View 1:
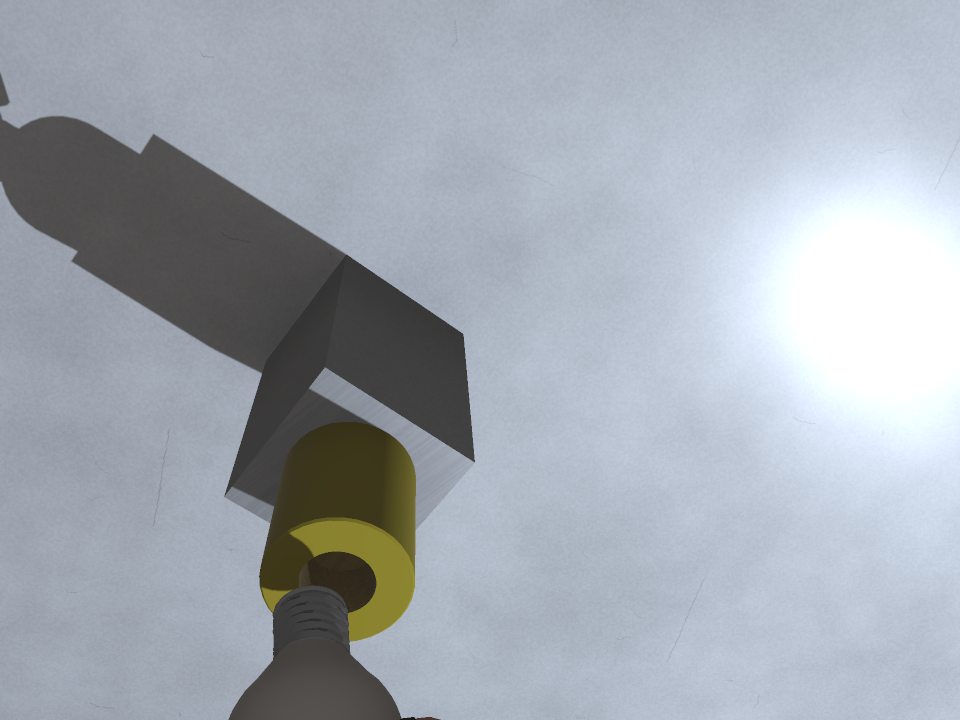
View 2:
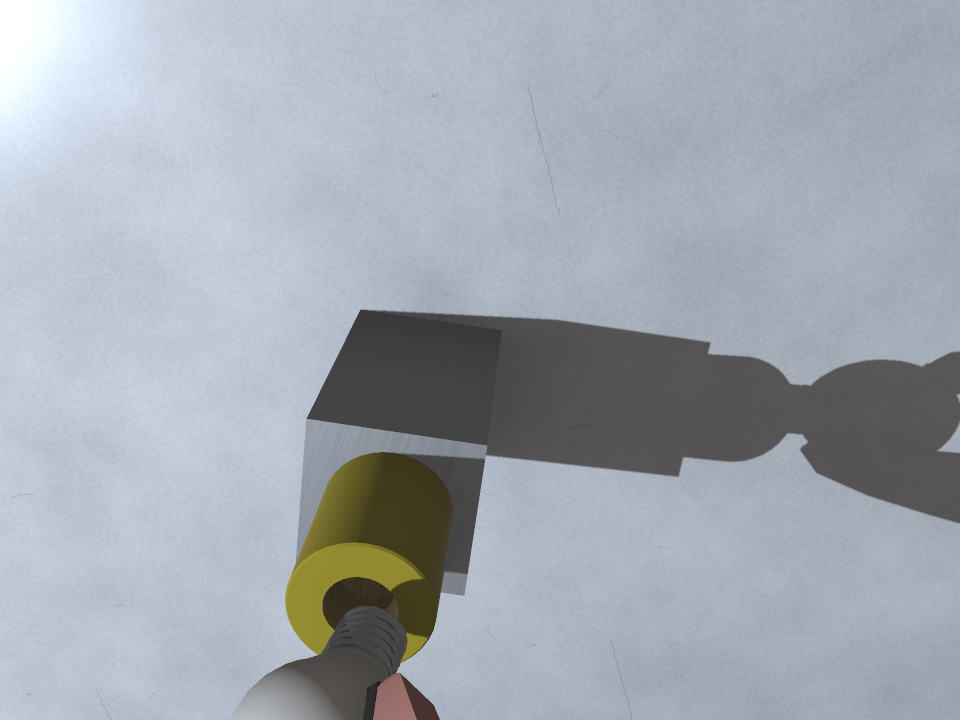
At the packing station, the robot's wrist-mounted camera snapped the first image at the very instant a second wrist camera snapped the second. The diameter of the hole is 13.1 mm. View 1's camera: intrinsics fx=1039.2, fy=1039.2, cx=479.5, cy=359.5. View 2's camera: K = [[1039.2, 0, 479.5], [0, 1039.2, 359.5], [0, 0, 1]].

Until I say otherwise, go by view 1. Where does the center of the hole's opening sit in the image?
[337, 583]
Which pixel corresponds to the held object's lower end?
[310, 611]
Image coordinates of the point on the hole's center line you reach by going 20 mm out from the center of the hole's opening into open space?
[327, 666]
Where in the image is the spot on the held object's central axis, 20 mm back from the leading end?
[313, 710]
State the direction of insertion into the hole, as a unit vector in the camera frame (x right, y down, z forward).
[-0.05, -0.43, 0.90]
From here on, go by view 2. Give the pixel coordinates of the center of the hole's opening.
[360, 609]
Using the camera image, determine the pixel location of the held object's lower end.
[373, 634]
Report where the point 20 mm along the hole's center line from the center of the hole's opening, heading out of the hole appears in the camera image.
[337, 689]
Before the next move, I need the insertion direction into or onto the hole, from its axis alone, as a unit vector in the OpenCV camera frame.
[0.06, -0.39, 0.92]
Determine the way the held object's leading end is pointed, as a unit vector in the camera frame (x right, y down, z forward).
[0.20, -0.36, 0.91]
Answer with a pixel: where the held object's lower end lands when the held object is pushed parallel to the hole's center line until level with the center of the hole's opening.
[380, 604]
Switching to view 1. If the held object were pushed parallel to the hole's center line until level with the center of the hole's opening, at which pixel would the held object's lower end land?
[315, 580]
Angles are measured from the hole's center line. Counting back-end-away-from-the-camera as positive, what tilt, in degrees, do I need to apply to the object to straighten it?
-4 degrees
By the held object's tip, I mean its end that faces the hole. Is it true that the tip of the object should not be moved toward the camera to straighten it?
Yes
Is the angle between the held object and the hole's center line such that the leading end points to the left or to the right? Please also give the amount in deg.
left, 7°
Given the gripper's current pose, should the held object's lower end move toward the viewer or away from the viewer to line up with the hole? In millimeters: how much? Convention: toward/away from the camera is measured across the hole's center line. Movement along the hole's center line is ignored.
0 mm
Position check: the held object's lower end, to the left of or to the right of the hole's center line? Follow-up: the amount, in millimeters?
left, 4 mm
